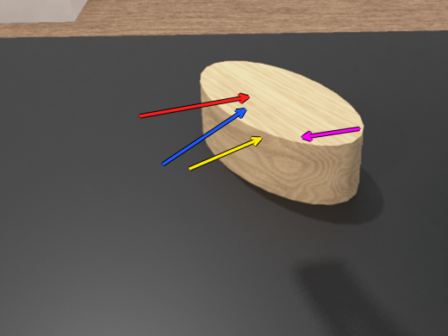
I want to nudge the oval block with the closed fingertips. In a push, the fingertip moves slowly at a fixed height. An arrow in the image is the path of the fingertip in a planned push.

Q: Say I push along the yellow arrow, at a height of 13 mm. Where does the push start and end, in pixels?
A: From [190, 168] to [259, 138]

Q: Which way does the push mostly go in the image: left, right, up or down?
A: right

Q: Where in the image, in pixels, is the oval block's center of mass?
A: [275, 125]

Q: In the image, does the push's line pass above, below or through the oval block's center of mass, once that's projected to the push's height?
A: Through it

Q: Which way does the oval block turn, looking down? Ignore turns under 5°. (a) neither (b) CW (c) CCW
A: a
